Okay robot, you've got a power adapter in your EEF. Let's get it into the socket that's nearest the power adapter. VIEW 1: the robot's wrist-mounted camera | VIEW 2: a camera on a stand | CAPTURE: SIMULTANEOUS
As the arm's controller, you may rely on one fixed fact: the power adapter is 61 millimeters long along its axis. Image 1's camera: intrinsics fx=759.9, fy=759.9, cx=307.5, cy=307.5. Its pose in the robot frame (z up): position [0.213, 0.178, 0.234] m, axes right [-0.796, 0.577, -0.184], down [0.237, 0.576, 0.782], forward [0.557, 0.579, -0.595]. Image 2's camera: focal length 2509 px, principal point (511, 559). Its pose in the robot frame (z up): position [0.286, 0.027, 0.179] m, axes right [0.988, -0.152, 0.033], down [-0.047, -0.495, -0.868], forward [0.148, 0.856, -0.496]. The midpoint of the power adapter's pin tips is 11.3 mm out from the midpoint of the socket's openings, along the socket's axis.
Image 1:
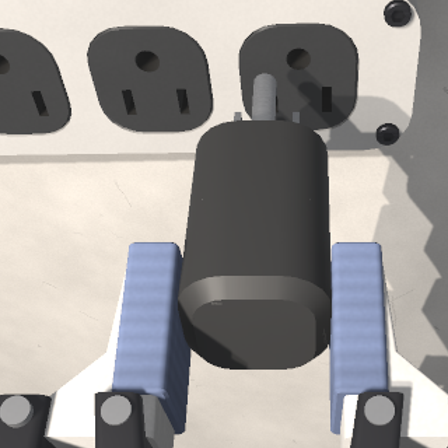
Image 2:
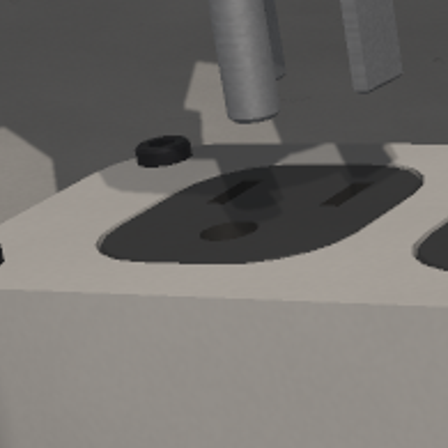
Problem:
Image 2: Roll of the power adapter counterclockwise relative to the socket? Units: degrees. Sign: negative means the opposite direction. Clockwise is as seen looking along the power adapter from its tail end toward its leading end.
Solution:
-1
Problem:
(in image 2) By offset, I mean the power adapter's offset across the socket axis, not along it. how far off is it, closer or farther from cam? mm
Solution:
closer, 6.1 mm
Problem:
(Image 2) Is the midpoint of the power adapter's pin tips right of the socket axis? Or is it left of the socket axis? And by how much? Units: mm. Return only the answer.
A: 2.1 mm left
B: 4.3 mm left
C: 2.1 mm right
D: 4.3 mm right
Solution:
D
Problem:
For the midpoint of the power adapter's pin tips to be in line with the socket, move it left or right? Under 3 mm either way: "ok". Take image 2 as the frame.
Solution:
Left
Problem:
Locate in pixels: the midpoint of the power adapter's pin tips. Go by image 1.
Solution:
(266, 103)
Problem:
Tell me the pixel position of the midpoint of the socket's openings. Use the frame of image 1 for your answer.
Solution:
(299, 81)
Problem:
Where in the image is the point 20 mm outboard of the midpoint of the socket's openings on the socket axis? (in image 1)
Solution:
(298, 138)
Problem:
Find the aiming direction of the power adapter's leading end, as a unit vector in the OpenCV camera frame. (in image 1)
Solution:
[0.00, -0.81, 0.59]
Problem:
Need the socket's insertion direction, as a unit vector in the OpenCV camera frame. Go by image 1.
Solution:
[0.00, -0.79, 0.61]
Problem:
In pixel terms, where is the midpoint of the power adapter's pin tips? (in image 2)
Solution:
(290, 100)
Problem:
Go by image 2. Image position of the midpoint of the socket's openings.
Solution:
(261, 210)
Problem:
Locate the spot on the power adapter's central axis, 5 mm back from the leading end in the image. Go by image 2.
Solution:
(281, 45)
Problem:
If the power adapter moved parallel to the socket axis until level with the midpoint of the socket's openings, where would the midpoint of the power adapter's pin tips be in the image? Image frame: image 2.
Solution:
(311, 220)
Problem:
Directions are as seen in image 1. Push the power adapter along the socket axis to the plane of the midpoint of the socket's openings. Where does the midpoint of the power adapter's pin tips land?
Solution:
(268, 72)
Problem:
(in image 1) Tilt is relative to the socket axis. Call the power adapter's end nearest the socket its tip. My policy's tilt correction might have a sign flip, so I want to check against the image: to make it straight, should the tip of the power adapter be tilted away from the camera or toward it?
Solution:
The tip should be tilted away from the camera.
